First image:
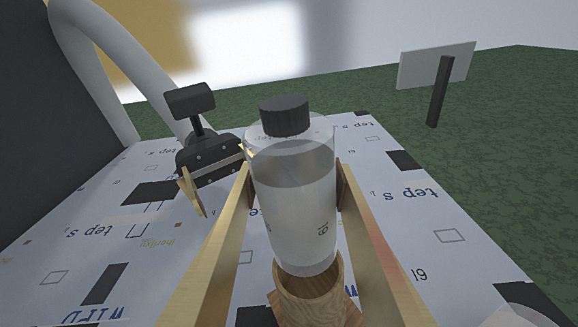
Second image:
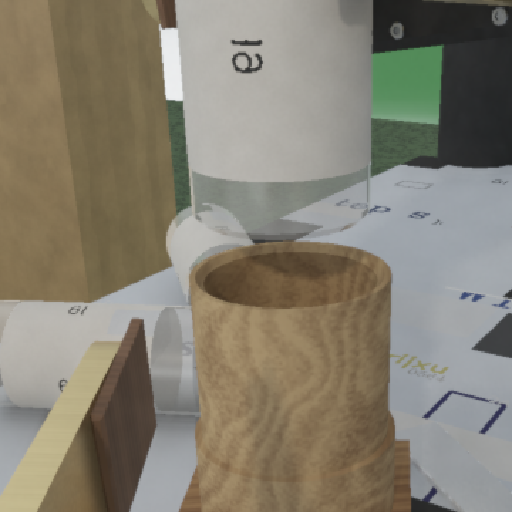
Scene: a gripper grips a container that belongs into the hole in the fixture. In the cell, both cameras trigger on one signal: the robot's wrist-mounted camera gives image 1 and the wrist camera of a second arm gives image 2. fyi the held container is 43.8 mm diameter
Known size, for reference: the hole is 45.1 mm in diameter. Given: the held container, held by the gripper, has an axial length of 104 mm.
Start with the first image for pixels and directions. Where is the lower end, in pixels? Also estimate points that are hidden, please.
(304, 247)
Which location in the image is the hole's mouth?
(307, 264)
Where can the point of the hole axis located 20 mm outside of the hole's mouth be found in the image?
(304, 247)
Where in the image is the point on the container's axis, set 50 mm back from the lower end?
(296, 193)
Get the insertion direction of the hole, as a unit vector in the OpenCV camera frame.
[0.14, 0.83, 0.54]
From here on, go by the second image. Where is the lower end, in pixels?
(281, 215)
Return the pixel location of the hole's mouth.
(290, 272)
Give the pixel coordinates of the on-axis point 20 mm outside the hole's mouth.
(288, 196)
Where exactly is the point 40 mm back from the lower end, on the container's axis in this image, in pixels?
(276, 45)
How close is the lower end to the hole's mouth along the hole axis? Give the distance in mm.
16 mm
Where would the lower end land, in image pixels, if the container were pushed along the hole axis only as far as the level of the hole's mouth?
(284, 275)
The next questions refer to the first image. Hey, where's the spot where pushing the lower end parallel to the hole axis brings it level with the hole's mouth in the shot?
(306, 260)
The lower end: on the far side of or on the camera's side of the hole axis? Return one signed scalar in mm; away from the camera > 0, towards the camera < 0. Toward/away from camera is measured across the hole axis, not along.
3
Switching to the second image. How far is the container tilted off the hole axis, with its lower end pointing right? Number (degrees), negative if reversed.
0
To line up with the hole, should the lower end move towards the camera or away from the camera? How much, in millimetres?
away, 3 mm
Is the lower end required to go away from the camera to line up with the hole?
yes
